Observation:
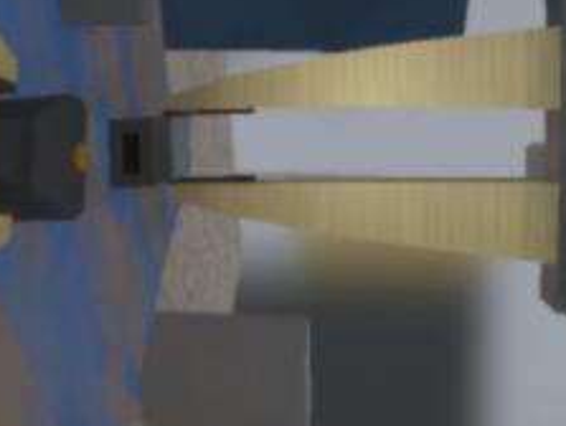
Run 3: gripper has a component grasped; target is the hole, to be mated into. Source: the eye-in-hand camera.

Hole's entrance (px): (130, 153)
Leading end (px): (84, 170)
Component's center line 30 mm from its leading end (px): (25, 157)
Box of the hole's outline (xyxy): [120, 132, 139, 174]
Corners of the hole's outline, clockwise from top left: (120, 132), (138, 132), (139, 174), (122, 174)
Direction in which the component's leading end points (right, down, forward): [0.03, -0.02, 1.00]
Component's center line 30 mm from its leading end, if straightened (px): (27, 184)
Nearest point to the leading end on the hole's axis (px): (92, 161)
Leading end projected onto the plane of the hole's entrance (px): (122, 161)
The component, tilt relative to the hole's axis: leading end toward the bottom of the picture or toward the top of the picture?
Down
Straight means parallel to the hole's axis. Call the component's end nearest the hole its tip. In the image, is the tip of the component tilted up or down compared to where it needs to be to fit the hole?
down
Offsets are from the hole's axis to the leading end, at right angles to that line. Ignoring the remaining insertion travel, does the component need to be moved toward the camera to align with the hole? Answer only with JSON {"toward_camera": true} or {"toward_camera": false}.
{"toward_camera": true}
